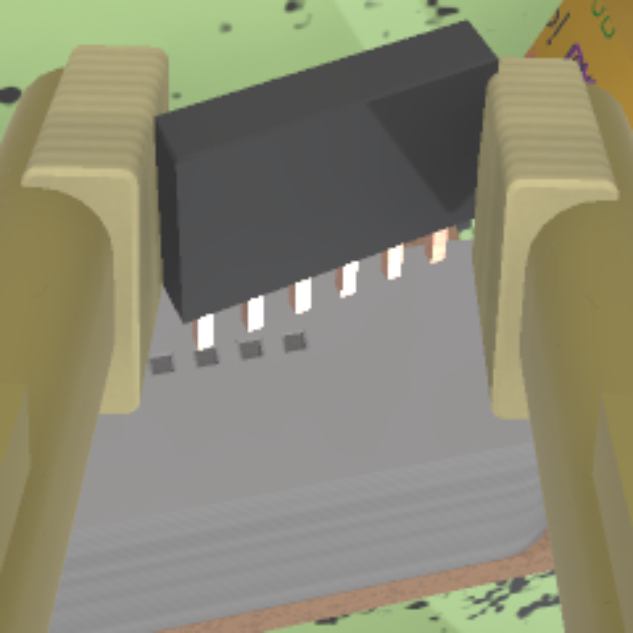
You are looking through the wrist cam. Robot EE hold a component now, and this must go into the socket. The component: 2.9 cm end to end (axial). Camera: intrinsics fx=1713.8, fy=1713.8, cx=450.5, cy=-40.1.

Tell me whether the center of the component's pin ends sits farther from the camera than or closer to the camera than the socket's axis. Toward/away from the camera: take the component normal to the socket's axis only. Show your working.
Leading end at (322, 297), socket at (184, 359)
Gap along the axis ≈ 24.5 mm
Pushed straight in, it lands at (313, 442)
Its miss has a component of 84.5 px closer to the camera
Scale that way ≈ 7.53 px/mm
Offset = 84.5 / 7.53 = 11.2 mm
Answer: closer

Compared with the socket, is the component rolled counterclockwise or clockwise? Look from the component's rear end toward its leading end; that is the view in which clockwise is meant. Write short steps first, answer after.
Across its leading end, its midline runs from (196, 344) to (441, 253)
Matched to the socket, that would run from (187, 321) to (451, 274)
So it's rolled about 13° counterclockwise
Answer: counterclockwise

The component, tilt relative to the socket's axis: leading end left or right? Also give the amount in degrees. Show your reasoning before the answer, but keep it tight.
Leading end at (322, 297)
20 mm back along its center line: (327, 158)
If it were straight, that would be at (330, 158)
The difference has a component of 3.7 px left
At about 10.83 px/mm, that's 3.7 / 10.83 = 0.3 mm
Its rear end leans asin(0.3 / 20) = 1° that way, so its leading end points right
Answer: right, 1 degree

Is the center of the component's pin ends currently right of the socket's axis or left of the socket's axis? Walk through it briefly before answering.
Leading end at (322, 297), socket at (184, 359)
Gap along the axis ≈ 24.5 mm
Pushed straight in, it lands at (313, 442)
Its miss has a component of 130.9 px right
Scale that way ≈ 9.07 px/mm
Offset = 130.9 / 9.07 = 14.4 mm
Answer: right

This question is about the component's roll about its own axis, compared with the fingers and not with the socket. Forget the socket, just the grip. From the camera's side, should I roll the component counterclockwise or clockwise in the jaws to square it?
clockwise

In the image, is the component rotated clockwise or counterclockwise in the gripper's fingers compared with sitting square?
counterclockwise

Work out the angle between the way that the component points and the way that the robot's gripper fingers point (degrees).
70 degrees

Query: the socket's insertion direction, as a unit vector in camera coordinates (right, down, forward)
[-0.09, 0.77, 0.63]

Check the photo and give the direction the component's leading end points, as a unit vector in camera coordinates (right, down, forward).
[-0.07, 0.77, 0.64]
